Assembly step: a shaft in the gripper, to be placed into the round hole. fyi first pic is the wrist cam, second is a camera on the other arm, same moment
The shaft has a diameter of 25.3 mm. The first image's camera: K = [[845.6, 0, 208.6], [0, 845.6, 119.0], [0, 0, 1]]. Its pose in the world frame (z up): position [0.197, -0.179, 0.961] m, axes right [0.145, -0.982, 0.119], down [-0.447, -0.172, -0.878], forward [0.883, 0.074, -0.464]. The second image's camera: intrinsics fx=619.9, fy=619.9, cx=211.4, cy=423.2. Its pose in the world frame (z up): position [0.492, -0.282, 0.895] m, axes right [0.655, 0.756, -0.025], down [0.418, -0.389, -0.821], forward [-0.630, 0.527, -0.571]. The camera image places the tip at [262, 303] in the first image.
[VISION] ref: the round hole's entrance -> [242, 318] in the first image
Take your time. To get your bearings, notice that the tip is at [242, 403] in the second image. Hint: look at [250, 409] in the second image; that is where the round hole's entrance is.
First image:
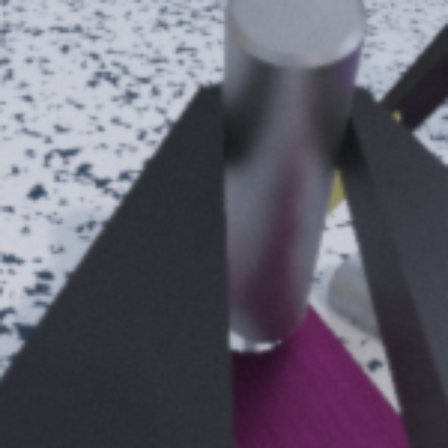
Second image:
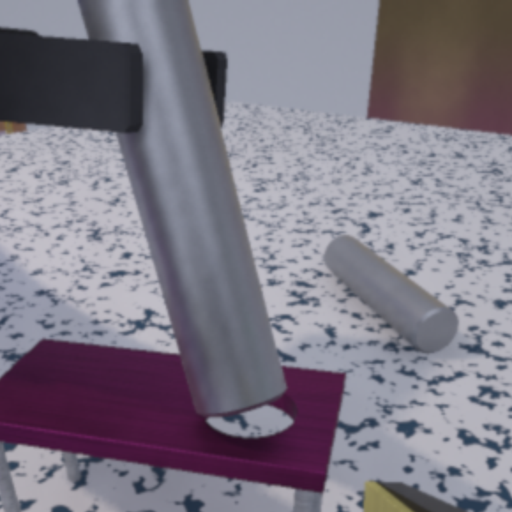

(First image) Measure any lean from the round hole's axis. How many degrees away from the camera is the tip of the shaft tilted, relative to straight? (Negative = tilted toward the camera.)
25°
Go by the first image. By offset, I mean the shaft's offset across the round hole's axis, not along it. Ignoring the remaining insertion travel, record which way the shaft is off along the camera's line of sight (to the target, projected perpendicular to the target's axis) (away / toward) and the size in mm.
Away, 2.1 mm
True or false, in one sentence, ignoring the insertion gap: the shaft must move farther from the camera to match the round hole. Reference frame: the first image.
False, it must not move farther from the camera.
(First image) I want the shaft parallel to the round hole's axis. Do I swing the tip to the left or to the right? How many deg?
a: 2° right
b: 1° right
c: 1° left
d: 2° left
d
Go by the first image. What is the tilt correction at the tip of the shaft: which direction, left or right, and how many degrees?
Left, 2°
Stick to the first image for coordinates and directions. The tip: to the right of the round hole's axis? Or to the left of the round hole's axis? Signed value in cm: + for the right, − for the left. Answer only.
0.48
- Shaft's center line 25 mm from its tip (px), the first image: [267, 262]
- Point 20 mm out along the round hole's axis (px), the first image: [252, 262]
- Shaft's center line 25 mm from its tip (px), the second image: [218, 313]
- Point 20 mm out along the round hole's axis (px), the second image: [250, 346]
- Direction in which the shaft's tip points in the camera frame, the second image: [0.27, 0.94, 0.22]
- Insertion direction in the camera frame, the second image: [0.02, 0.82, 0.57]
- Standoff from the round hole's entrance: 0.49 cm
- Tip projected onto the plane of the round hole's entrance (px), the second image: [242, 418]
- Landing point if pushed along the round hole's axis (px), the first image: [260, 317]
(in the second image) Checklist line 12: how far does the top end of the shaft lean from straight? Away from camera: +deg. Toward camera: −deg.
21°
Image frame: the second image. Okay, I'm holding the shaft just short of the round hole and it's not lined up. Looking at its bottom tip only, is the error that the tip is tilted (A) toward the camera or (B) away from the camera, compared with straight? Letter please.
A
